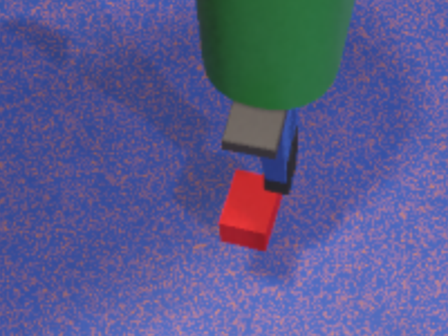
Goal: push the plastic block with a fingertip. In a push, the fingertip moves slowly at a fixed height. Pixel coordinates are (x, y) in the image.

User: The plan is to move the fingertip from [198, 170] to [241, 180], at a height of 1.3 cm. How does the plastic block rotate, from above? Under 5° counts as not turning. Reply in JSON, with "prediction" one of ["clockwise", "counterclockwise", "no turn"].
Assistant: {"prediction": "clockwise"}
